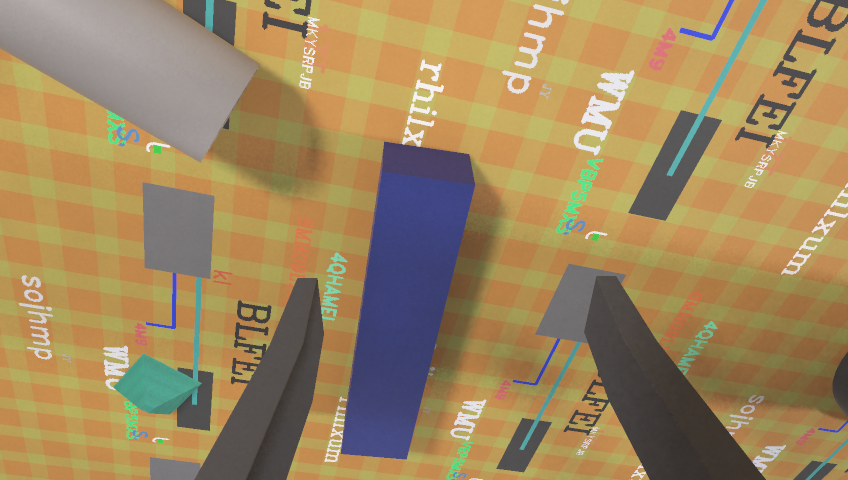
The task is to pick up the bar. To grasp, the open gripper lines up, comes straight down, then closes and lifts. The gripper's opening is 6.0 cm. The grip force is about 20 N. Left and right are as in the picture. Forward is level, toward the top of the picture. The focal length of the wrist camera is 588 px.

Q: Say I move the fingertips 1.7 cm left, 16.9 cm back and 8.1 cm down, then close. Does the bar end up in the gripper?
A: No.

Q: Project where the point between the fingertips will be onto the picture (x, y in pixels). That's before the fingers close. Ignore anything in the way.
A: [401, 457]
